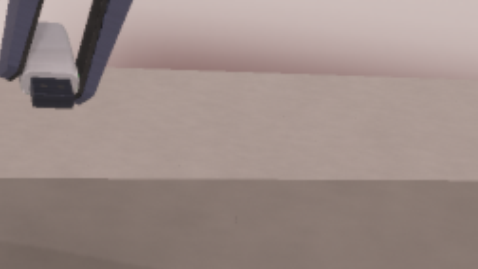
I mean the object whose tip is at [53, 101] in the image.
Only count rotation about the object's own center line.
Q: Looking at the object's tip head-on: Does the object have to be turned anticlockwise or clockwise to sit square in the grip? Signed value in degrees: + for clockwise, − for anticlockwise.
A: 17

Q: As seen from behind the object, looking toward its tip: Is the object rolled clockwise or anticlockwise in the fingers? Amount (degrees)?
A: clockwise, 17 deg

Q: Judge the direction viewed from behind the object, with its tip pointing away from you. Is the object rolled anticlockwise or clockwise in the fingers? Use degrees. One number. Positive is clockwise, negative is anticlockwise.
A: 17

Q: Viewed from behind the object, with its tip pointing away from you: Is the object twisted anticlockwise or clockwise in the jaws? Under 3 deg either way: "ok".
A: clockwise
